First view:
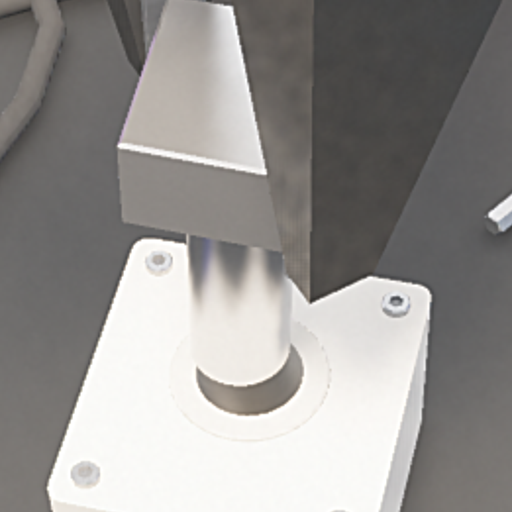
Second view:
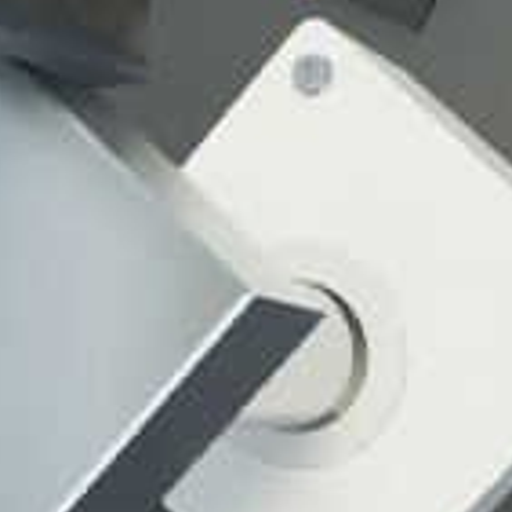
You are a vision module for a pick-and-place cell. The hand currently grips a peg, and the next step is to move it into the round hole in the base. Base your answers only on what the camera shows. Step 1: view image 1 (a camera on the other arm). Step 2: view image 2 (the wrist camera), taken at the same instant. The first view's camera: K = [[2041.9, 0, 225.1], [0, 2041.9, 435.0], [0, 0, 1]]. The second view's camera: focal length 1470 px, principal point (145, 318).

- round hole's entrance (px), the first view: (249, 371)
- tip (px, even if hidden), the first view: (239, 349)
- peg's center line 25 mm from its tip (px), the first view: (240, 259)
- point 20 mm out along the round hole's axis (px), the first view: (246, 297)
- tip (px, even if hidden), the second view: (287, 354)
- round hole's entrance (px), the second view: (293, 356)
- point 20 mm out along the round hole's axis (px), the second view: (233, 360)
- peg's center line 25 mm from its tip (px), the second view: (205, 341)
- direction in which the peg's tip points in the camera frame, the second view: [0.41, 0.07, 0.91]
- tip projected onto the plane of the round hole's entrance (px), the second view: (308, 353)
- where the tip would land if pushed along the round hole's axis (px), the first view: (240, 377)
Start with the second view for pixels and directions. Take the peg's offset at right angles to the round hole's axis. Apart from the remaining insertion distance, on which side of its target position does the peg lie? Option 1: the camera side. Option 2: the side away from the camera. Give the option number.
1
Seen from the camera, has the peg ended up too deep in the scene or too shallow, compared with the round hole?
Too shallow
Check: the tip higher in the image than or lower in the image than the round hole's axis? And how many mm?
0.2 mm higher
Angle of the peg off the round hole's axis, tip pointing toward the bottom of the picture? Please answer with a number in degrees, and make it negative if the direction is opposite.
+4
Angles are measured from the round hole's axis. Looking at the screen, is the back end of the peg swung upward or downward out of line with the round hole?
upward
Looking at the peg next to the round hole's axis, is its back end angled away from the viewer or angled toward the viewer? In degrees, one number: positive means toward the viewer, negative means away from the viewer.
0
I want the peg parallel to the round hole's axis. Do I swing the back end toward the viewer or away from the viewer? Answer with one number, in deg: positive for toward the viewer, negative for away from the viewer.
0
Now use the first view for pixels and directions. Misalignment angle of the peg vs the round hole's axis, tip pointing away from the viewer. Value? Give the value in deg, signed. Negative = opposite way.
+4
